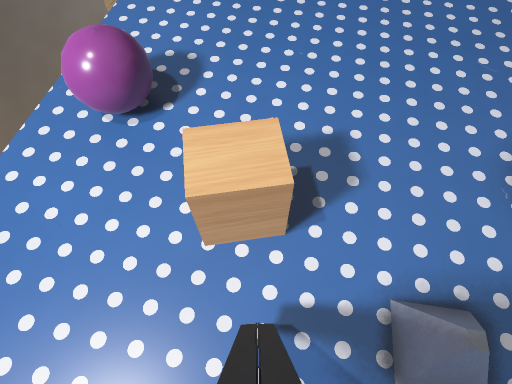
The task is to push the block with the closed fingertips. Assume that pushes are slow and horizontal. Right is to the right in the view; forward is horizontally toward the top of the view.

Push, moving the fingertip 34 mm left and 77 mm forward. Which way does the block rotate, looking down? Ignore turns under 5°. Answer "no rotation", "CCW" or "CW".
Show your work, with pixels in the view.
The push goes from (257, 334) to (200, 195).
In the view, it goes mostly up.
The center of mass is at (238, 186). Projected to the push's height, it's at (239, 195).
The push's line passes left of the center of mass.
Pushing up, left of the center of mass, turns it clockwise.
Answer: CW
